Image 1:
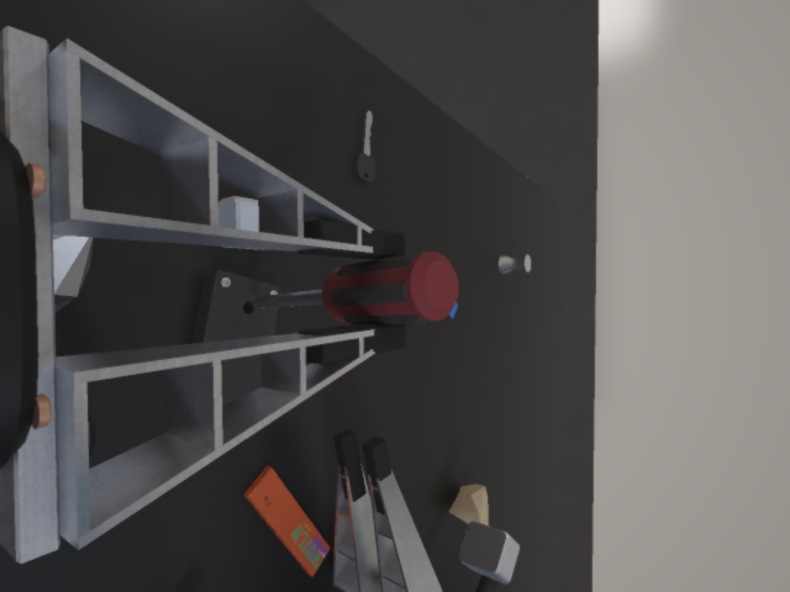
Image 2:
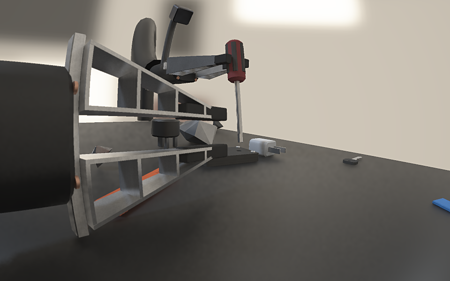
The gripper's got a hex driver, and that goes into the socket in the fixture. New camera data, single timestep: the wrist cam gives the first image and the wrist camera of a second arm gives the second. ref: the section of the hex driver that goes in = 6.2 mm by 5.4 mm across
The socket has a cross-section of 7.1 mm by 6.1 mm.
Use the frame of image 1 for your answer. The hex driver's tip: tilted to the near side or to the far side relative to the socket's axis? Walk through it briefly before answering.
If it were straight, the hex driver would be seen about 37° from end-on
It's seen about 26° from end-on
Its back end leans 37 - 26 = 11° to the near side, so its tip points to the far side
Final answer: Far side
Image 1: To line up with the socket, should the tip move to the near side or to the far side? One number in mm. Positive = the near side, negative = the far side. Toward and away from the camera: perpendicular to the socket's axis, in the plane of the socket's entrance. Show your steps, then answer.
Image 1: tip at (258, 302), socket at (249, 307)
Image 2: tip at (240, 142), socket at (239, 150)
Let g be the gap along the axis, d the offset away from image 1's camera, and s the offset downward in image 1
s ≈ -2.8 mm
In image 1 it looks 4.3 mm out along the axis: 0.58 g + 0.81 d + 0.01 s = 4.3
In image 2 it looks 9.7 mm out along the axis: 0.98 g - 0.13 d - 0.14 s = 9.7
Solving: g = 9.3 mm, d = -1.3 mm
Final answer: -1.3
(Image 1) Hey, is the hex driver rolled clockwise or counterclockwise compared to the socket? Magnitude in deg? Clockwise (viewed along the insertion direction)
Unclear from this view: somewhere between 4 deg clockwise and 25 deg counterclockwise. I'd look again from closer, or from another side.
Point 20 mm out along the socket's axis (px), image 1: (273, 308)
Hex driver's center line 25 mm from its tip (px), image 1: (281, 300)
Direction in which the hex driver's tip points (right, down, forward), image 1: [-0.67, 0.05, 0.74]
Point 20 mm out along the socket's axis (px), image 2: (240, 133)
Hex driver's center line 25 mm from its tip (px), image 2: (239, 121)
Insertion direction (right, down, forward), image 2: [-0.05, 0.99, 0.13]
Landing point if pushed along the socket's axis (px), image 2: (239, 150)
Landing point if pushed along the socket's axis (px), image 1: (247, 302)
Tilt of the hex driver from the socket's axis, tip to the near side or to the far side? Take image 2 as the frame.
Near side
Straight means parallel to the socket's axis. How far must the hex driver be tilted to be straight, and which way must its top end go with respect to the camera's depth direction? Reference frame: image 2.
10 degrees, top end toward the camera
